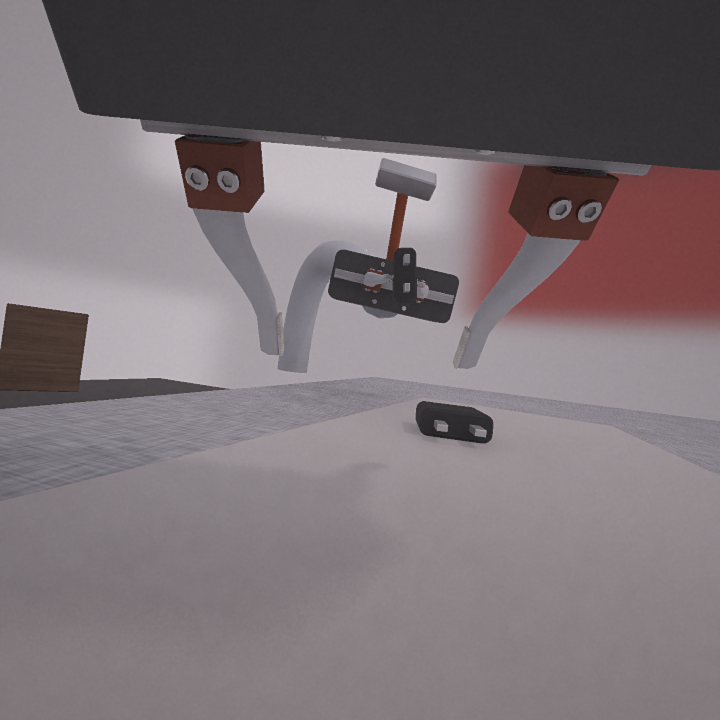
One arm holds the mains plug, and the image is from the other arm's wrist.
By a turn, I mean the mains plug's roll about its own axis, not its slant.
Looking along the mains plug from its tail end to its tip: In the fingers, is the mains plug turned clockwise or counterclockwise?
Clockwise
